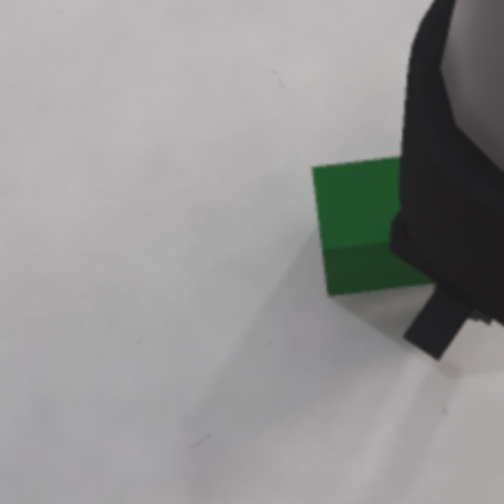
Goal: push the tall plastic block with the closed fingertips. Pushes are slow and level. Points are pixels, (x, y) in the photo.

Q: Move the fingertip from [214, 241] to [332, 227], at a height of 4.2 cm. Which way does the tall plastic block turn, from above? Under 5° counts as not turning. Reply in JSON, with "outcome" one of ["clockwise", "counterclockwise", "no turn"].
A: {"outcome": "no turn"}
